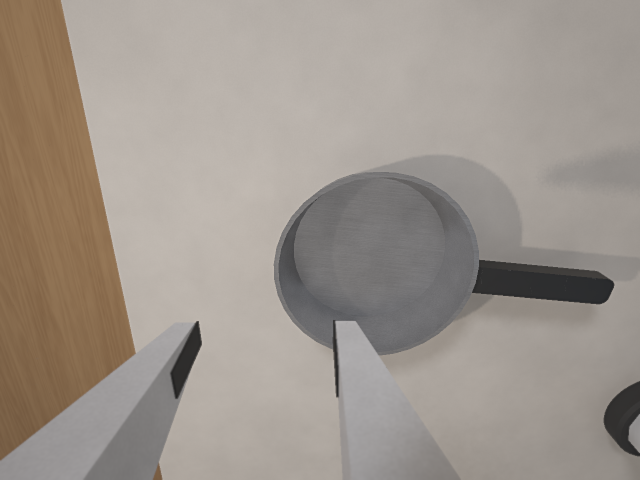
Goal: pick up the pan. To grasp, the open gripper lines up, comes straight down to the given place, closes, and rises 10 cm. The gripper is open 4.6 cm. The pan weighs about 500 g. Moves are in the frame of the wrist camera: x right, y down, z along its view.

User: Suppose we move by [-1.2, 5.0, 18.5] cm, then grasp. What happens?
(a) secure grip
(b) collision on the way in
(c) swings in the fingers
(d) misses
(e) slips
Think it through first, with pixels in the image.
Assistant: Open fingertips: [255, 337] and [311, 337]
Their height above the table: 2.7 cm
Way in: a finger hits the pan at [321, 343].
Answer: b
